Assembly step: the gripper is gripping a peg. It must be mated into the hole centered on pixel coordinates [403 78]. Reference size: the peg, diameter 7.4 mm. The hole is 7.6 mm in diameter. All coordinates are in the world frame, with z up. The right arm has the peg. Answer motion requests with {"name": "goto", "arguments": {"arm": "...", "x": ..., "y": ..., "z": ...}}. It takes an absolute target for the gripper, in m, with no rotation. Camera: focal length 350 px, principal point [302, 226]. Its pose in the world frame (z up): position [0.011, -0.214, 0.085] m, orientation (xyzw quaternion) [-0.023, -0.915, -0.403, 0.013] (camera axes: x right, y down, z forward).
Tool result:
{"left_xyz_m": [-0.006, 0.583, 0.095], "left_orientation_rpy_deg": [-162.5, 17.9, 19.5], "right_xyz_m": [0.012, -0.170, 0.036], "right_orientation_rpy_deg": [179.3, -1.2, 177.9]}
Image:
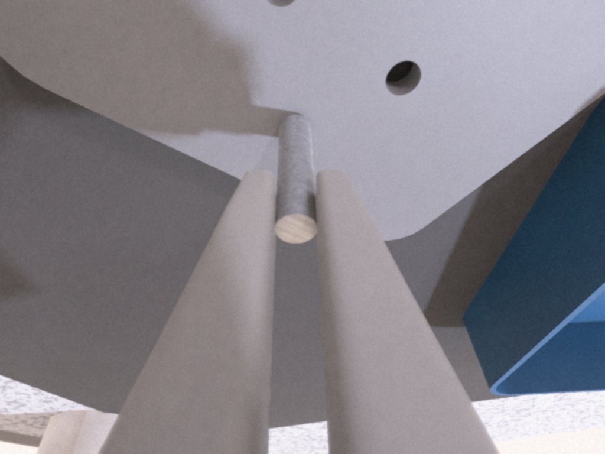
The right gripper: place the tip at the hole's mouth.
{"name": "goto", "arguments": {"arm": "right", "x": -0.012, "y": -0.180, "z": 0.035}}

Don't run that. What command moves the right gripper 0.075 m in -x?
{"name": "goto", "arguments": {"arm": "right", "x": -0.063, "y": -0.170, "z": 0.036}}
